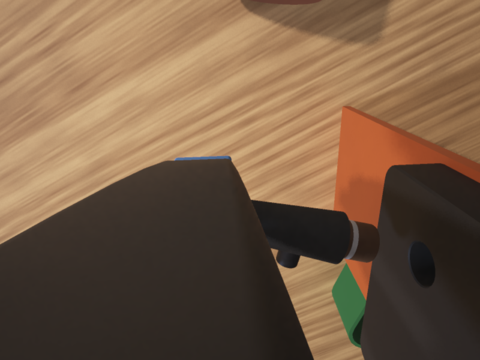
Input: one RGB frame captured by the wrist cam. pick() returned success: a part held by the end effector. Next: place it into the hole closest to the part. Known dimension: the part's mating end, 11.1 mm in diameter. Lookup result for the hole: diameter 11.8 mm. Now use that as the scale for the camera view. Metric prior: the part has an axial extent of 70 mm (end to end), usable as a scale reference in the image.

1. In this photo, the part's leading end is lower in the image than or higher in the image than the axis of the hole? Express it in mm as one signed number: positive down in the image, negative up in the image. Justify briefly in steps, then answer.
Leading end at (369,243), hole at (420,263)
Gap along the axis ≈ 11.3 mm
Pushed straight in, it lands at (408,241)
Its miss has a component of 22.6 px up in the image
Scale that way ≈ 3.74 px/mm
Offset = 22.6 / 3.74 = 6.0 mm
Answer: -6.0
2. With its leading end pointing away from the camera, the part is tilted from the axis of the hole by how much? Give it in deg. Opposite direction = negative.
8
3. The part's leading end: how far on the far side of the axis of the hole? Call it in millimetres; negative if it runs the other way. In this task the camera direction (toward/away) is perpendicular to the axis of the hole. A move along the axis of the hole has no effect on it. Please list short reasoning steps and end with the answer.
Leading end at (369,243), hole at (420,263)
Gap along the axis ≈ 11.3 mm
Pushed straight in, it lands at (408,241)
Its miss has a component of 7.7 px away from the camera
Scale that way ≈ 1.94 px/mm
Offset = 7.7 / 1.94 = 4.0 mm
Answer: 4.0
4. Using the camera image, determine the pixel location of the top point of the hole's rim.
(416,241)
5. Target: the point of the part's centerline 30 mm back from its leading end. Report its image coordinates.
(268,224)
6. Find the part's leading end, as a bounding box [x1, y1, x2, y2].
[360, 225, 379, 262]
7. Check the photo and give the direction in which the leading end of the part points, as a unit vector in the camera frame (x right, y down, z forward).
[0.98, 0.19, 0.06]
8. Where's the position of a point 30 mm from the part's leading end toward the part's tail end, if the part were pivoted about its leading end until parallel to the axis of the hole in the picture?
(265,247)
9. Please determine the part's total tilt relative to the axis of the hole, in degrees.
14 degrees
